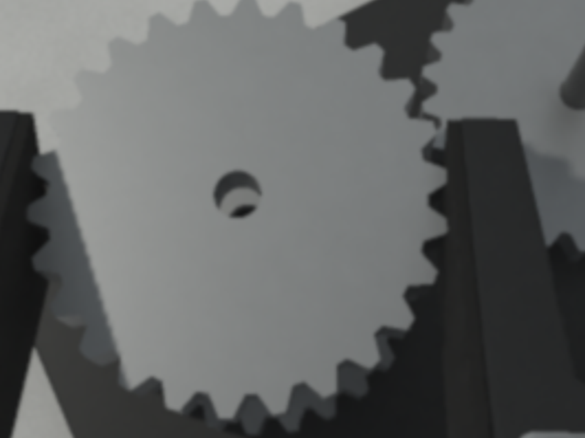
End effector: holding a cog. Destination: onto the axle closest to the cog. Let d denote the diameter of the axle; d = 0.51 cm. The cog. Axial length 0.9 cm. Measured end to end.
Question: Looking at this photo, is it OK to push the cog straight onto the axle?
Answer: Yes. It's lined up and straight, so guide it straight on.
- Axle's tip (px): (246, 223)
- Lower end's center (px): (242, 210)
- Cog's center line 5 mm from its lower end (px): (239, 201)
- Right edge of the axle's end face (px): (261, 223)
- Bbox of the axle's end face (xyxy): [231, 208, 261, 238]
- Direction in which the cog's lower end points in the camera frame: [0.02, 0.38, 0.93]

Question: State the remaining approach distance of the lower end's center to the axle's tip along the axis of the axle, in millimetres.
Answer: Unclear when looking along the axis: roughly 0 to 15 mm. A look from the side would help.
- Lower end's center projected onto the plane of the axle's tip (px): (247, 224)
